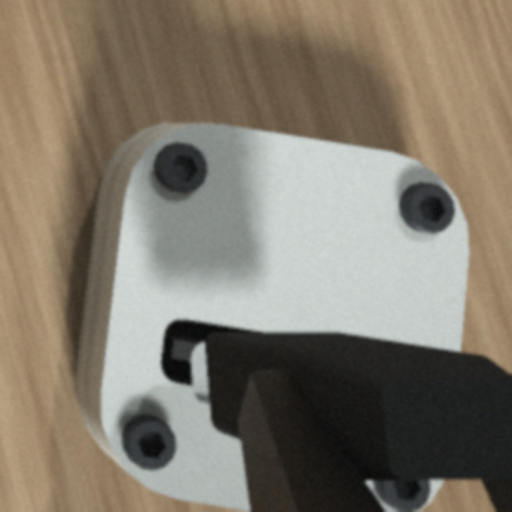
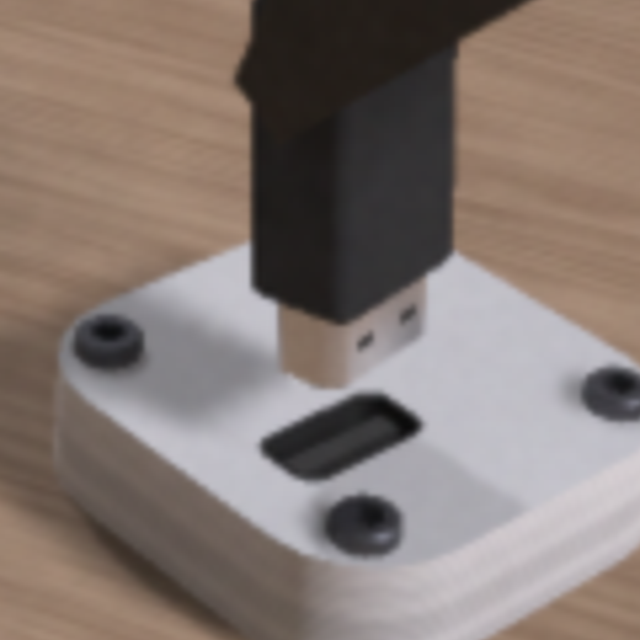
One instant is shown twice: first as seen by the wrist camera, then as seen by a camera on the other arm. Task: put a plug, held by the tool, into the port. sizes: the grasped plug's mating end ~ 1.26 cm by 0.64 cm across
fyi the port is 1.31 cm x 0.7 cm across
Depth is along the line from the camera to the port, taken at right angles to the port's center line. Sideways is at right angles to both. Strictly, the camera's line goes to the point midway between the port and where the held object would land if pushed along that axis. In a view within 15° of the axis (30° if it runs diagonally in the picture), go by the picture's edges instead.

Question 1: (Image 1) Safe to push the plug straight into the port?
No. Tilt the plug's back end 5.4° toward the bottom of the picture, pivoting on its tip. Turn it 9.3° clockwise, as seen from its back end. Then guide it straight in.
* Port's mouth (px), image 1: (221, 357)
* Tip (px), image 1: (251, 374)
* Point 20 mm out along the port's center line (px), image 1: (309, 402)
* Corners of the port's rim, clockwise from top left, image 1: (165, 315), (284, 335), (277, 400), (158, 380)
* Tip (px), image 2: (352, 350)
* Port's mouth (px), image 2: (341, 435)
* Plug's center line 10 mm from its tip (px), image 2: (353, 227)
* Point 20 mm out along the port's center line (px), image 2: (363, 202)
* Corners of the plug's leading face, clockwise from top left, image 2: (266, 370), (368, 306), (435, 330), (335, 397)
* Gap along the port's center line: 0.7 cm
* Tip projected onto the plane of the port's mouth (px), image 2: (344, 435)
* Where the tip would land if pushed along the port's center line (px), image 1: (222, 359)
